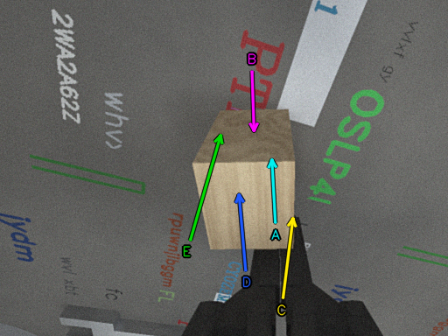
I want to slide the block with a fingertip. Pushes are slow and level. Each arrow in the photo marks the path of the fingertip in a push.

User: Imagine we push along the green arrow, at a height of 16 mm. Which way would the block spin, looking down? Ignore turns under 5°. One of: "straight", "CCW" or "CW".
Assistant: CW
